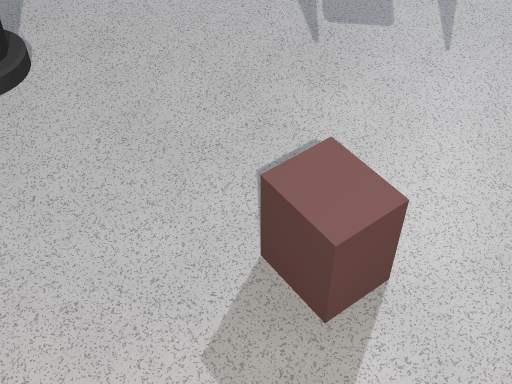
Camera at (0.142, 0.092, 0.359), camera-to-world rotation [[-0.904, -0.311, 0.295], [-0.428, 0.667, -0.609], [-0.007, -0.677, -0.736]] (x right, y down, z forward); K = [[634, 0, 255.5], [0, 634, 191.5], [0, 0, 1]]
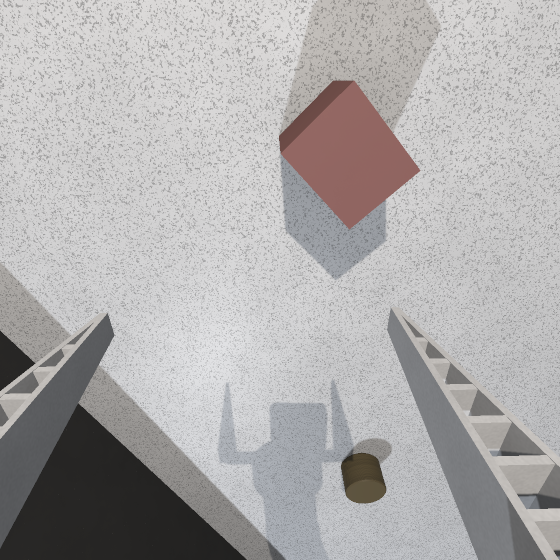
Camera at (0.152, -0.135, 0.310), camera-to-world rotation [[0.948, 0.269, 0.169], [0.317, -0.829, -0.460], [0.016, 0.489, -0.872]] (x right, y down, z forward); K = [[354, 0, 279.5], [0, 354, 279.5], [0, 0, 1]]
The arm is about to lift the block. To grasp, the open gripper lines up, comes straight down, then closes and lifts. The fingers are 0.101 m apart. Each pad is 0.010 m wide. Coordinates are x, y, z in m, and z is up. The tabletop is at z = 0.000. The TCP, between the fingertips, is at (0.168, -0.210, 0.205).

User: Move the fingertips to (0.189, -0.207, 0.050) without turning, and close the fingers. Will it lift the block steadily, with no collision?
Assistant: No.

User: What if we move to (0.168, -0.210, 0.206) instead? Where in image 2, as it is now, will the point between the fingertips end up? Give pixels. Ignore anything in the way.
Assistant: (249, 324)

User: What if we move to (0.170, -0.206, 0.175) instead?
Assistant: (261, 273)

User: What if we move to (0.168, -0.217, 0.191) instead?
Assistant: (247, 314)

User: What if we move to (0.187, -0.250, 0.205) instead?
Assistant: (266, 405)

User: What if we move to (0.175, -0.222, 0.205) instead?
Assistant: (259, 350)

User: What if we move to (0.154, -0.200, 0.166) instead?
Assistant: (231, 243)

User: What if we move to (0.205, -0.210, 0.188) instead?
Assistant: (336, 319)

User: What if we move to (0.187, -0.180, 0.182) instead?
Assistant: (320, 237)
